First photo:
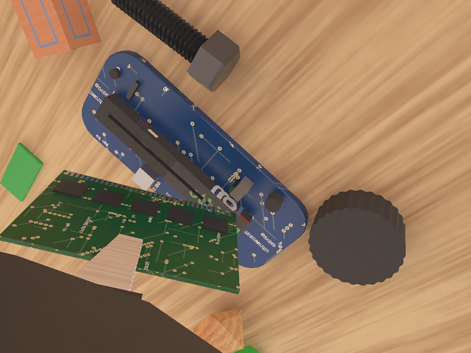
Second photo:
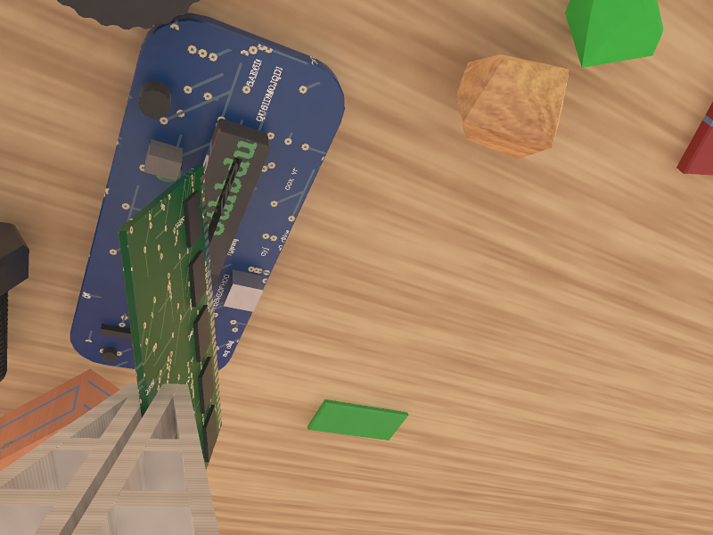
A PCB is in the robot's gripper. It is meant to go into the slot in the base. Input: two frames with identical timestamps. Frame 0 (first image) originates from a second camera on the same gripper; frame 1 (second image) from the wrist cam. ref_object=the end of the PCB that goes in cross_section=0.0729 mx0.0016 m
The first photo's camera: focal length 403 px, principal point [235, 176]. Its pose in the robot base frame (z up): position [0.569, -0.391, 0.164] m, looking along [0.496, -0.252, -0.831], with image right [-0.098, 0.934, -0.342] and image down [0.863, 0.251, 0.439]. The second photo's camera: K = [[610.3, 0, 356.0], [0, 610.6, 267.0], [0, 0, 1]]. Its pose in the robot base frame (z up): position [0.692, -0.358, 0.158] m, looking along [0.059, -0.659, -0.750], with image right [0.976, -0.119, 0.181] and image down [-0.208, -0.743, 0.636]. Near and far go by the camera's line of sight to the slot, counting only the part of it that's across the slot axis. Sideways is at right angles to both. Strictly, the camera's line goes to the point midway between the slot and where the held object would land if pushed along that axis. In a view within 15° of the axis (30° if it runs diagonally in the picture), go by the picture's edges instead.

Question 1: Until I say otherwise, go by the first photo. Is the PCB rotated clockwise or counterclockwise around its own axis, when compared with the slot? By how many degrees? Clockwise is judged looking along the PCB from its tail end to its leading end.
counterclockwise, 22°

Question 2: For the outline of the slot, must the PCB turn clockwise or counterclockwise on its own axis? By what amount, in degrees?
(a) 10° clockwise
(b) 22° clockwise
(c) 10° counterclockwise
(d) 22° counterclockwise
b

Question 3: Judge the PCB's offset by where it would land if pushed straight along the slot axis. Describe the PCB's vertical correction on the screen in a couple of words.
Move it up

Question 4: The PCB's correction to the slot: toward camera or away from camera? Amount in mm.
Toward camera, 3.1 mm.

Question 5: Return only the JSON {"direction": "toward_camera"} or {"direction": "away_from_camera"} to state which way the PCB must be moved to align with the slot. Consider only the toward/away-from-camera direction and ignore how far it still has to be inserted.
{"direction": "toward_camera"}

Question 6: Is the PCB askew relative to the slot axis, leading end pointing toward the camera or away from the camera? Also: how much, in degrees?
away, 19°

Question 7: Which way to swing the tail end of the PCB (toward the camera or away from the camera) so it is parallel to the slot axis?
away
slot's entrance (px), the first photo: [170, 170]
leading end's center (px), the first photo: [152, 193]
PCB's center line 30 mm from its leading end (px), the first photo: [137, 229]
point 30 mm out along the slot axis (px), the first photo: [133, 203]
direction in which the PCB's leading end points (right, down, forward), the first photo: [-0.02, -0.39, 0.92]
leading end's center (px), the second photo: [210, 305]
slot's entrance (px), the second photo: [196, 268]
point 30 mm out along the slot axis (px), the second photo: [194, 348]
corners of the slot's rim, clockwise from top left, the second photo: [233, 161], [240, 163], [167, 354], [161, 353]
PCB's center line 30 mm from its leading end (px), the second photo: [179, 363]
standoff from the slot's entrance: 15.5 mm
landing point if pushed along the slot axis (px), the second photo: [210, 267]
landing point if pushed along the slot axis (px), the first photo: [169, 177]

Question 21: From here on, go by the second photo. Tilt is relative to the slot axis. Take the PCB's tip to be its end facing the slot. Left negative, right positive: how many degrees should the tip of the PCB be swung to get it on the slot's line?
-13°

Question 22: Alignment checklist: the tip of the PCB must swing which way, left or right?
left
